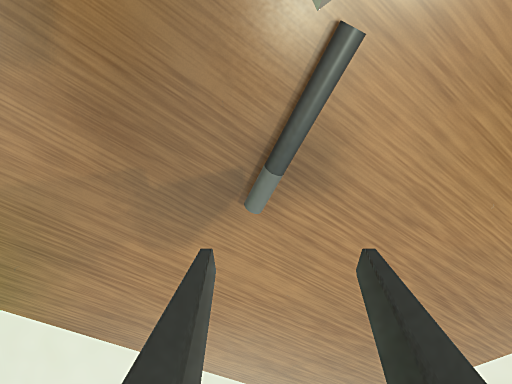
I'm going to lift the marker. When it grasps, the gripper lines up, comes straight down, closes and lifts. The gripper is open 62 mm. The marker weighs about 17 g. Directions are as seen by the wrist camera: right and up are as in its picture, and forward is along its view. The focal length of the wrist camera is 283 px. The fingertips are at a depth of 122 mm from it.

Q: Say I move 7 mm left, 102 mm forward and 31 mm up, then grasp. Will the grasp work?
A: Yes.

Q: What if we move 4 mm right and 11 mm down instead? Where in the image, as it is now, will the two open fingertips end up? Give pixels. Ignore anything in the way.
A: (224, 285) and (369, 286)

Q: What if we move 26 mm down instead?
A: (214, 318) and (358, 319)

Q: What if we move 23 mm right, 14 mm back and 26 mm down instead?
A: (269, 335) and (433, 336)
